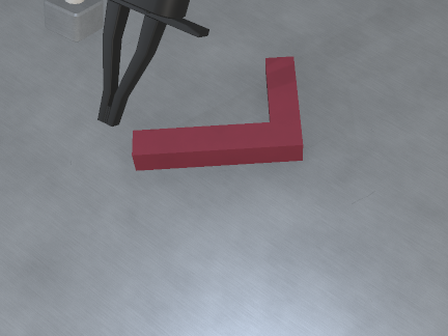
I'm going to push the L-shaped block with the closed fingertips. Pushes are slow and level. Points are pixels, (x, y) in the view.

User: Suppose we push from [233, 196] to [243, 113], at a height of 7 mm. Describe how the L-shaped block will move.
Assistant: It slides along with almost no turn.

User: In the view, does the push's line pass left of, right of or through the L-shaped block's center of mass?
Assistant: Through it

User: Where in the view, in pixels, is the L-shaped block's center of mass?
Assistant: [240, 128]

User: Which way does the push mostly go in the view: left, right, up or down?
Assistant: up
